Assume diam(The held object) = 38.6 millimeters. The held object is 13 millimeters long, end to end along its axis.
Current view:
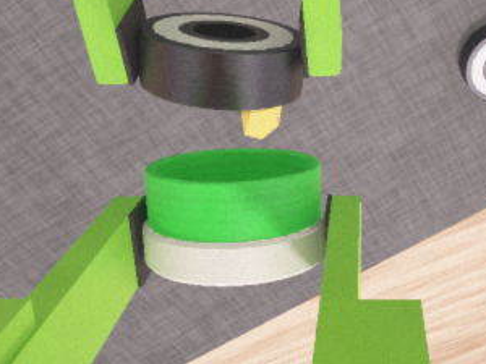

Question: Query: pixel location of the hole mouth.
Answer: (233, 163)
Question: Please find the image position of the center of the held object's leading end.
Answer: (222, 83)
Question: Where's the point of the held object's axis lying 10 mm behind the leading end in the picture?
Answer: (224, 42)
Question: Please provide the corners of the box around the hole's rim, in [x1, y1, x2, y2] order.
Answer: [154, 149, 311, 181]
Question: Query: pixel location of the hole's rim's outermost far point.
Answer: (232, 149)
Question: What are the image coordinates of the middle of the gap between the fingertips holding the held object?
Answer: (224, 62)
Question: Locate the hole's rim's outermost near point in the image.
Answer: (235, 180)
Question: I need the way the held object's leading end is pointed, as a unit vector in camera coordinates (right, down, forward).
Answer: [-0.11, 0.90, 0.43]
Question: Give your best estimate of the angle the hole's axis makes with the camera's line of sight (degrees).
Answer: 78
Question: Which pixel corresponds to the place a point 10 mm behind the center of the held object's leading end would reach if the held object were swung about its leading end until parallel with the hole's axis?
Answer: (220, 41)
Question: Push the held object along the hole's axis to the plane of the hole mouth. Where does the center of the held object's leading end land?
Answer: (226, 164)
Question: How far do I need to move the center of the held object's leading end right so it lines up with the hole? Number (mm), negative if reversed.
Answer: 2
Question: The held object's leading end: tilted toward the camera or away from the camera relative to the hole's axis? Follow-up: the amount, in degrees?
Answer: 12° away
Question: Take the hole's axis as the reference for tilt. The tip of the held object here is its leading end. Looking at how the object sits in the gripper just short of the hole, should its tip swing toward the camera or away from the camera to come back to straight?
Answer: Its tip should swing 12° toward the camera.
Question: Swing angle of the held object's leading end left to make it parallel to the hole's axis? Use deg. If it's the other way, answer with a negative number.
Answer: -5
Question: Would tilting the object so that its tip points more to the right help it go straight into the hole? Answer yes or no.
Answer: yes
